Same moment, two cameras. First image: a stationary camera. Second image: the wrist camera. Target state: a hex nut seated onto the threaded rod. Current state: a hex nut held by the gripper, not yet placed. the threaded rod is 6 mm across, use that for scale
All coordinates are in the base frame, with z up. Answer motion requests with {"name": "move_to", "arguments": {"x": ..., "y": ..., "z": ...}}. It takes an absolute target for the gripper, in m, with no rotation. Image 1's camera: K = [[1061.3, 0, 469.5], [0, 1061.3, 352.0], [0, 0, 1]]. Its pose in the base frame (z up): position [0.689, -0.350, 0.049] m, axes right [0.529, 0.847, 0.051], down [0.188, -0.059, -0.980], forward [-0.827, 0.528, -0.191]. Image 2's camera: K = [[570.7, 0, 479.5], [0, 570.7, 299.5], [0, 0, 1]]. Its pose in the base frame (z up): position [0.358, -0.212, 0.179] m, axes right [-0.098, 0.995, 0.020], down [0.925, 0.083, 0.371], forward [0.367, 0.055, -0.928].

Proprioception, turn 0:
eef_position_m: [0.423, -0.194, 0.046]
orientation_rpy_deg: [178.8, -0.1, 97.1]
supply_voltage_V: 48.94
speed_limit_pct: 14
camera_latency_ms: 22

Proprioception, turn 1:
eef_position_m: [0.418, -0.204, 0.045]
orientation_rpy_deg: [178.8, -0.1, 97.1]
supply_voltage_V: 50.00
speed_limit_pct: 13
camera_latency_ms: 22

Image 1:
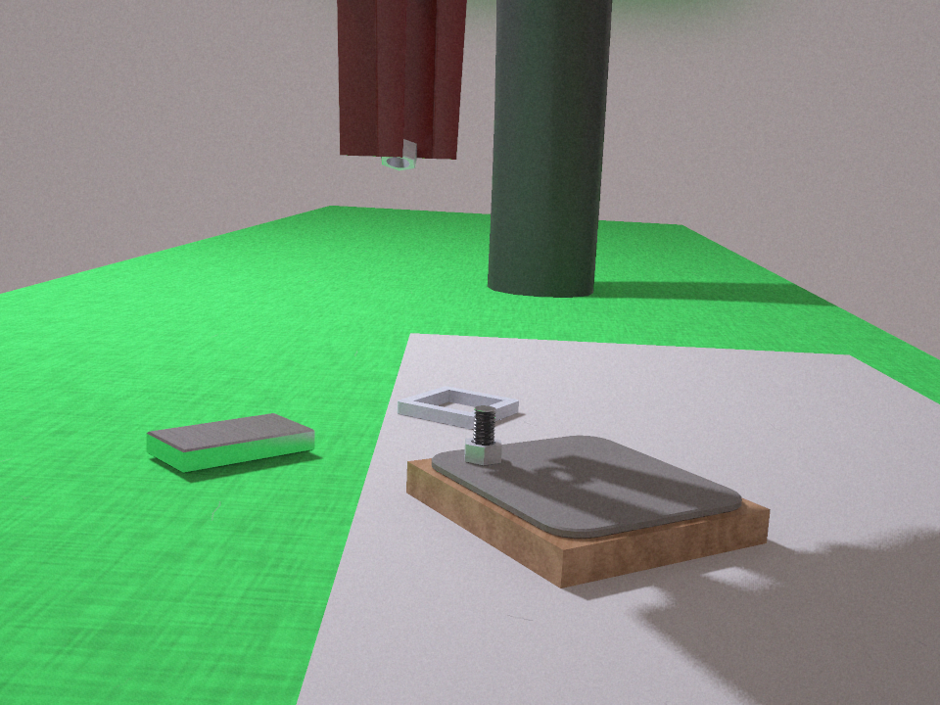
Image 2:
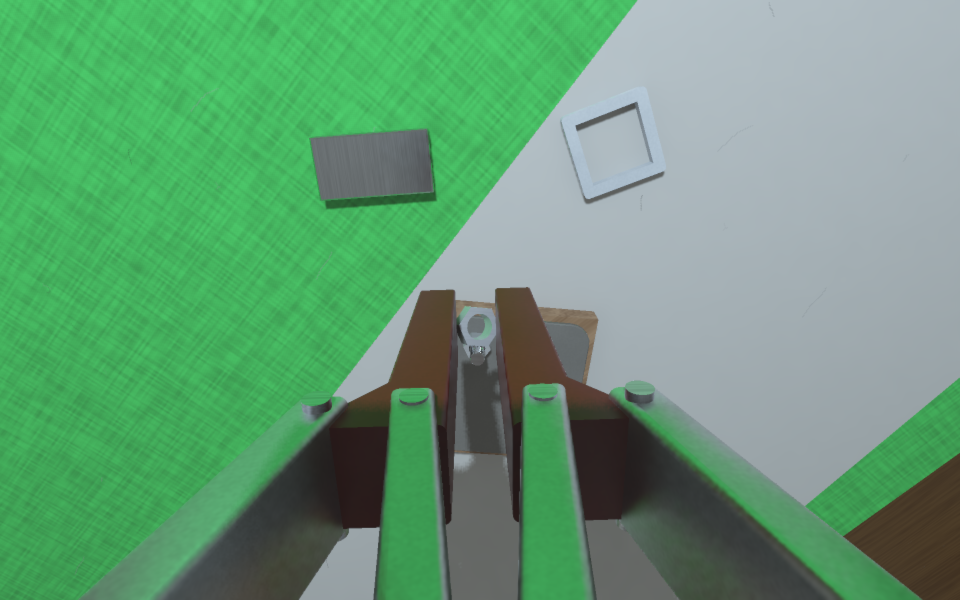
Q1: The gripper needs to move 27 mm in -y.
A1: {"name": "move_to", "arguments": {"x": 0.418, "y": -0.231, "z": 0.045}}

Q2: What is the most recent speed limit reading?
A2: 13%

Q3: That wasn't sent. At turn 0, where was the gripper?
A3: [0.423, -0.194, 0.046]

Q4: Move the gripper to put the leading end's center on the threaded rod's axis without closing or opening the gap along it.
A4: {"name": "move_to", "arguments": {"x": 0.460, "y": -0.198, "z": 0.045}}
